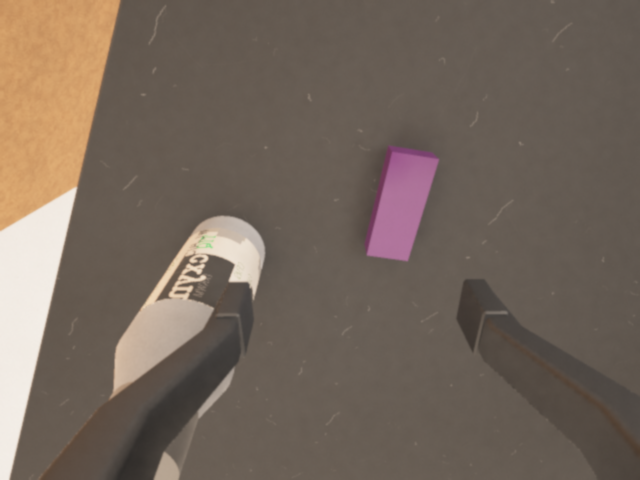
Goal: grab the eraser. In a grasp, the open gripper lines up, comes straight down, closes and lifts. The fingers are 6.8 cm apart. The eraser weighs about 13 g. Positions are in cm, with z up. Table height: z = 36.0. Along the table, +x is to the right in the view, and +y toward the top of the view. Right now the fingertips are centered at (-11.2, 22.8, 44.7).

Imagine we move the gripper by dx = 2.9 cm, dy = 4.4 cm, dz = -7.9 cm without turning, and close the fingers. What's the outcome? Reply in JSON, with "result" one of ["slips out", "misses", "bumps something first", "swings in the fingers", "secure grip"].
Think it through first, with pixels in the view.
Open fingertips: (336, 120) and (484, 117)
Their height above the table: 0.8 cm
Way in: clear.
Between the pads: nothing. They close 0.7 cm to the side of it.
Answer: {"result": "misses"}

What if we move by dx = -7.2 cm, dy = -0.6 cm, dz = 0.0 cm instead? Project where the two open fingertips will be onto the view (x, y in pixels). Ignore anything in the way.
(39, 314) and (240, 312)
